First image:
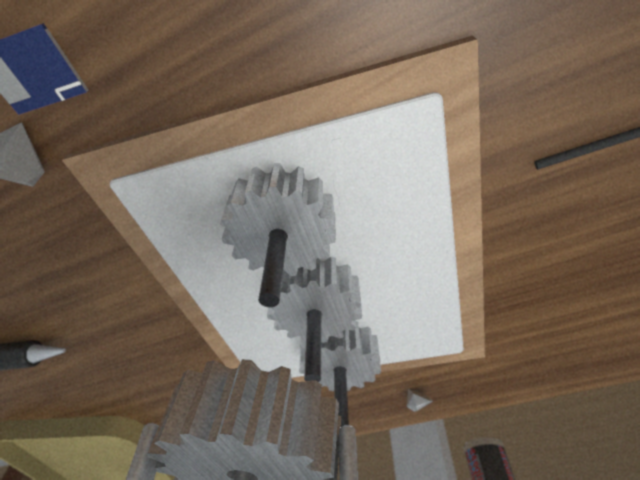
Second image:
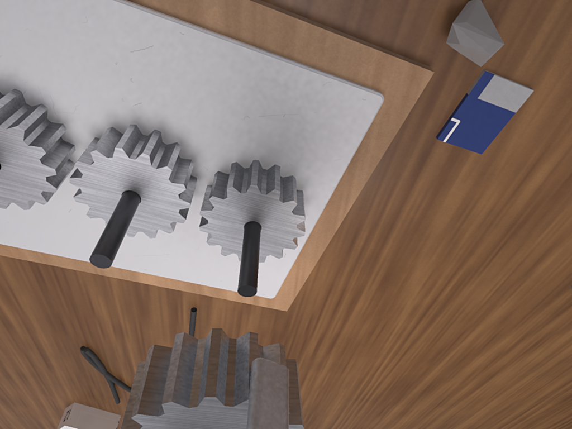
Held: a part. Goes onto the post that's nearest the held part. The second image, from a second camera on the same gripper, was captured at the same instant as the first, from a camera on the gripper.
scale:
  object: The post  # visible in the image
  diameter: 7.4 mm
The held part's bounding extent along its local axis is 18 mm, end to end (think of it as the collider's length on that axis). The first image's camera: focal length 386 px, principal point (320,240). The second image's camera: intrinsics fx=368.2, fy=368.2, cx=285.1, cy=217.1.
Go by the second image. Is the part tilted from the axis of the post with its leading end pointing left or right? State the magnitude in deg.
3 deg left

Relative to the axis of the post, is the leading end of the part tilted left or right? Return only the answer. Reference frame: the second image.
Left

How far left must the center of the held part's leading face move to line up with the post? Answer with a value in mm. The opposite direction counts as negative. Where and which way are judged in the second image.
-6.1

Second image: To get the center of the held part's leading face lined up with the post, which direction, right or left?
Right

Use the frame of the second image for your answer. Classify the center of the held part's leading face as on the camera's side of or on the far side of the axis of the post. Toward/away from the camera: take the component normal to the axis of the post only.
Camera's side

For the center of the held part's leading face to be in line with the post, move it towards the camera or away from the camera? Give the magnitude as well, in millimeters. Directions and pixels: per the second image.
2.9 mm away

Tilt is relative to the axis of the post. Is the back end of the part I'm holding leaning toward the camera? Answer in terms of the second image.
Yes.

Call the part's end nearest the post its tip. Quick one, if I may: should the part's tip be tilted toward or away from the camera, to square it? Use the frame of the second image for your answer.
Toward
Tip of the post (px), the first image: (268,300)
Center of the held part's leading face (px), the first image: (258,406)
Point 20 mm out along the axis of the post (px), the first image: (261,351)
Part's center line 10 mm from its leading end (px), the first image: (250,442)
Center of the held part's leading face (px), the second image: (220,376)
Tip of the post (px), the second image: (247,291)
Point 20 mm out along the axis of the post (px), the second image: (243,340)
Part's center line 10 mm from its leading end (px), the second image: (217,410)
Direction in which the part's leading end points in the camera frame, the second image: [-0.06, -0.61, 0.79]
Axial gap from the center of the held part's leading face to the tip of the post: 34.0 mm
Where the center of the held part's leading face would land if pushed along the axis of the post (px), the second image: (231,285)
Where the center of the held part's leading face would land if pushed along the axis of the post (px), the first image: (271,313)

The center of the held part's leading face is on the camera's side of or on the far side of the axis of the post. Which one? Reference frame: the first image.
Far side

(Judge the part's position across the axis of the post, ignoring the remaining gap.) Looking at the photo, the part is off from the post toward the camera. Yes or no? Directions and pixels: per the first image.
No
